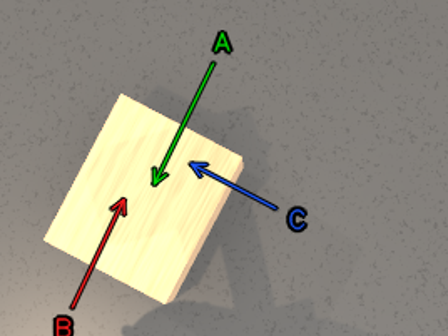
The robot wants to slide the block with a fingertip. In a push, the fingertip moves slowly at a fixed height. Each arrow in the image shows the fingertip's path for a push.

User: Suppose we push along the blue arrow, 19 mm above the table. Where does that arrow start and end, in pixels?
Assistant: From [275, 208] to [191, 164]

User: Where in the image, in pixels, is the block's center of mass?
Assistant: [148, 202]

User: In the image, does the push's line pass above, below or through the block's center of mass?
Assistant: Above it

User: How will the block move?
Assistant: It slides, and turns counterclockwise by about 30° (seen from above).
